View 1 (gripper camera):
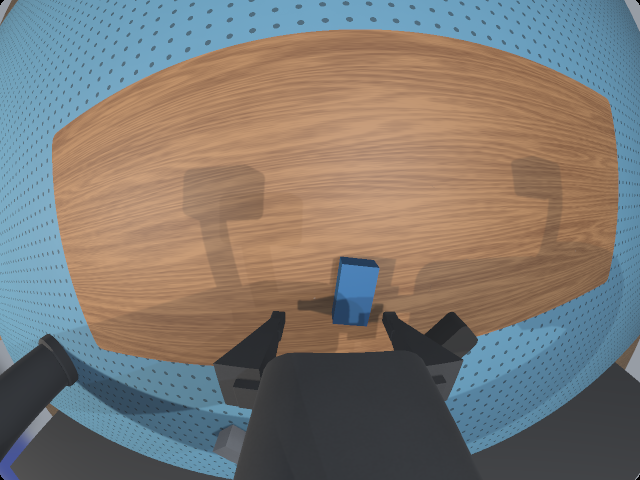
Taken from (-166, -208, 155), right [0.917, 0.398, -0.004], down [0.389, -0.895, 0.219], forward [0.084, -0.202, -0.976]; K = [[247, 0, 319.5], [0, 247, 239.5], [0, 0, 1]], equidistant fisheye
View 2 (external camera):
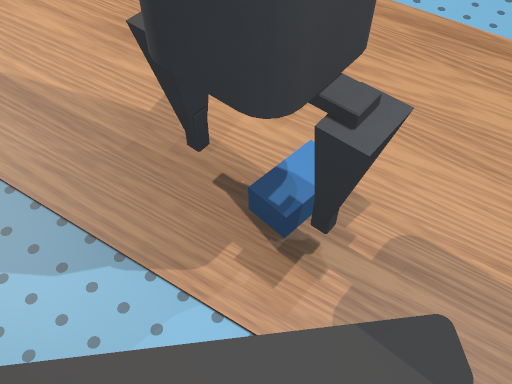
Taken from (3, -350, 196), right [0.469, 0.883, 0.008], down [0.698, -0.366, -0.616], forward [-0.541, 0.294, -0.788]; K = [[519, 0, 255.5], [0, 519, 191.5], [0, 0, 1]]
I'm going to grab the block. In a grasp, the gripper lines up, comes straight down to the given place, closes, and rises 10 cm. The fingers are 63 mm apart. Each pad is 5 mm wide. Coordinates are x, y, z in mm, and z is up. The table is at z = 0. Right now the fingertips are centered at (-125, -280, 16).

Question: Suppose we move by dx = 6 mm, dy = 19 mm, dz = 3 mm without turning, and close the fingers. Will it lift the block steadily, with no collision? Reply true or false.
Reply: false
